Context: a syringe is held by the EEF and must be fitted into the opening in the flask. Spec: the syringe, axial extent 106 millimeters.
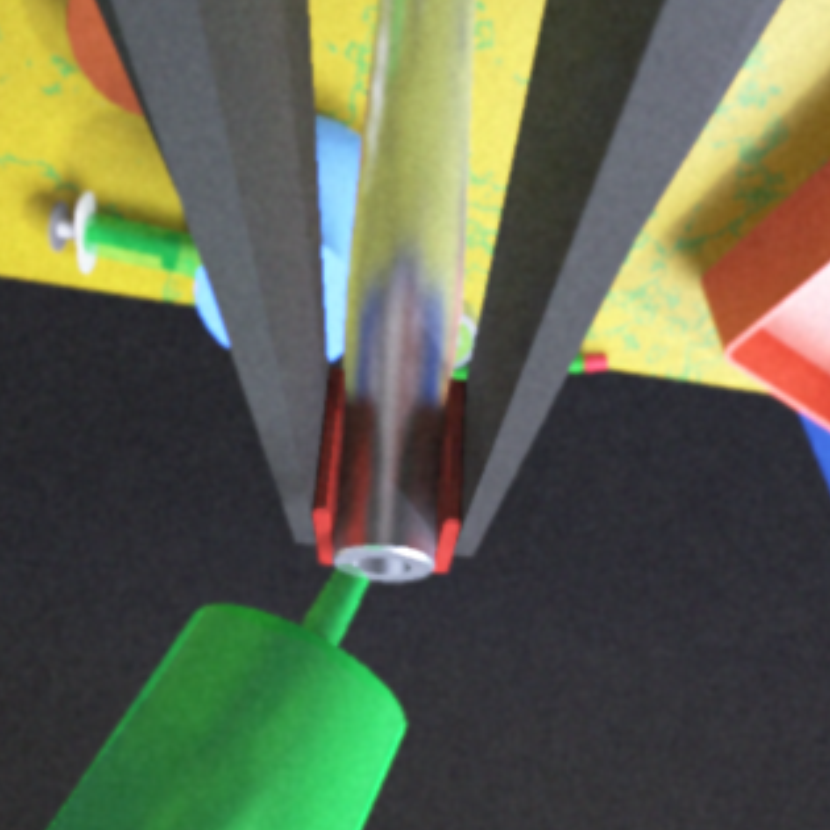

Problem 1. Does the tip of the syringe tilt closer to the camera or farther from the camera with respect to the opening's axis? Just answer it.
farther

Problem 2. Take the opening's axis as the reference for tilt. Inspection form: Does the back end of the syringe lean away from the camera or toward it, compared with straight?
The back end leans 15° toward the camera.

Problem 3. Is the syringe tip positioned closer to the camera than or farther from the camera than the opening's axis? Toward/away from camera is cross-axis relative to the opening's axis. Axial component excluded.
closer

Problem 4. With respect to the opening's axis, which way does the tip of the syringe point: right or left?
right

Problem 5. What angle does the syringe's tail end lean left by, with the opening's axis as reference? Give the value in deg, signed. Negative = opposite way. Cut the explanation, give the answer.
20

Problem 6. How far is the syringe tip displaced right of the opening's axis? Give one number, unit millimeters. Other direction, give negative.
-3.4

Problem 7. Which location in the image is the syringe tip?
[352, 573]

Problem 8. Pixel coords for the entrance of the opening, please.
[382, 566]

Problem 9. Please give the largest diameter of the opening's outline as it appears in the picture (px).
56

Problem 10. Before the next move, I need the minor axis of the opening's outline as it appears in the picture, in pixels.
17

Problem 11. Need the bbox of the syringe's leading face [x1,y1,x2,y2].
[338, 563, 367, 584]

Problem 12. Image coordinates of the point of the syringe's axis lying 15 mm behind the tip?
[285, 696]

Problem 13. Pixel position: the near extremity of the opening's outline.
[383, 557]

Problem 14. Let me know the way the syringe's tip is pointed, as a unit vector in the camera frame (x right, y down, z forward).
[0.40, -0.71, 0.58]

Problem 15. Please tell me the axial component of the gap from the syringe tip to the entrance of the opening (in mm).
6.6

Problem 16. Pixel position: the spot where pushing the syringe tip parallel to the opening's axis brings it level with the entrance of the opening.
[358, 515]
